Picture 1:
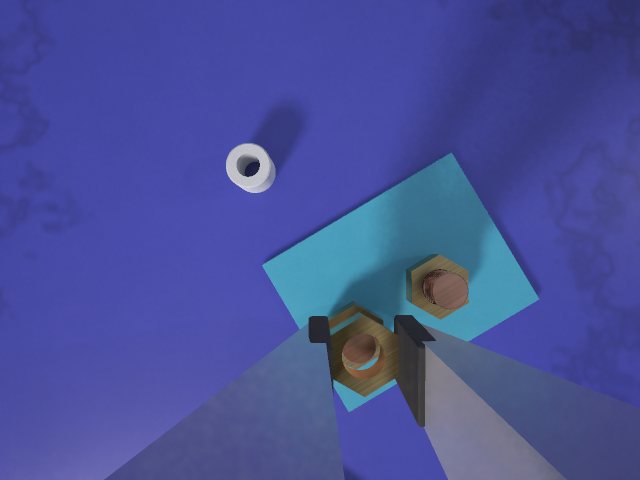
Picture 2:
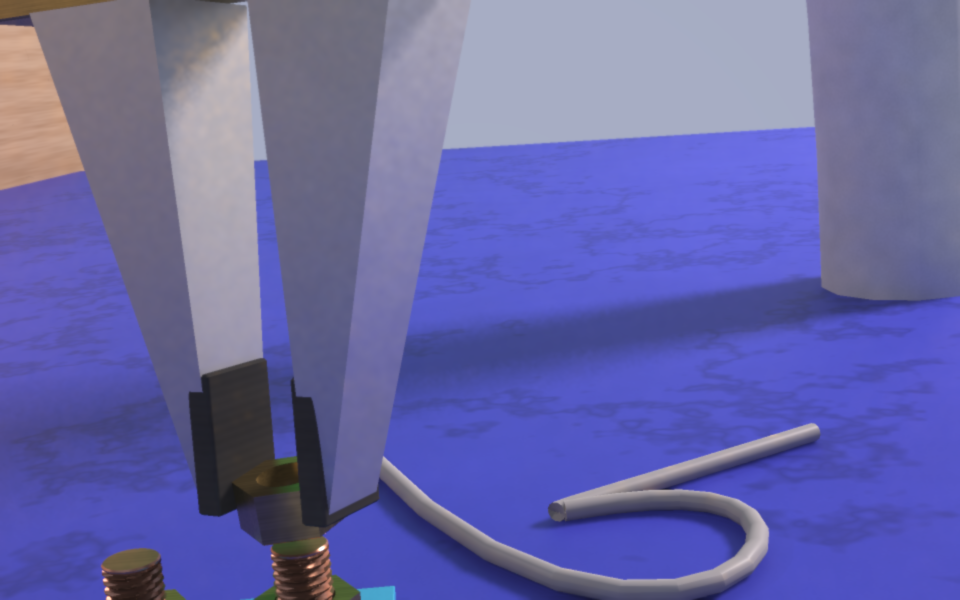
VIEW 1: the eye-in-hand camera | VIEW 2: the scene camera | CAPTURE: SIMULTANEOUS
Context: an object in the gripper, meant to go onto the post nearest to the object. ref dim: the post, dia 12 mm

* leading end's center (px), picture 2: [296, 521]
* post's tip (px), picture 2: [299, 544]
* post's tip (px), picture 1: [358, 345]
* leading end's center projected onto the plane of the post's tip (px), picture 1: [358, 345]
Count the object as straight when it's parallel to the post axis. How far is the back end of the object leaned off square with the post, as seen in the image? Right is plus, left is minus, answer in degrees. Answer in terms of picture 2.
-4°
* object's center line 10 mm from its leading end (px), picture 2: [287, 475]
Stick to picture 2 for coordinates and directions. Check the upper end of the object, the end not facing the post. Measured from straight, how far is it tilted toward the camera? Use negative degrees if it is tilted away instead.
2°
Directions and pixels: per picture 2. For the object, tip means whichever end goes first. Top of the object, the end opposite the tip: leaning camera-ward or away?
Camera-ward
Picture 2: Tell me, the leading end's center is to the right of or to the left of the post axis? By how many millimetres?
0.0 mm
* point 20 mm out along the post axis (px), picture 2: [288, 448]
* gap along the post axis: 4.7 mm
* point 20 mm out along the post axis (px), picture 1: [364, 364]
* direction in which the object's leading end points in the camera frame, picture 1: [-0.02, 0.08, 1.00]
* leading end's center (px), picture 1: [359, 349]
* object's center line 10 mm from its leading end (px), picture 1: [363, 356]
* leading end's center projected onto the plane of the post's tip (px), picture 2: [298, 544]
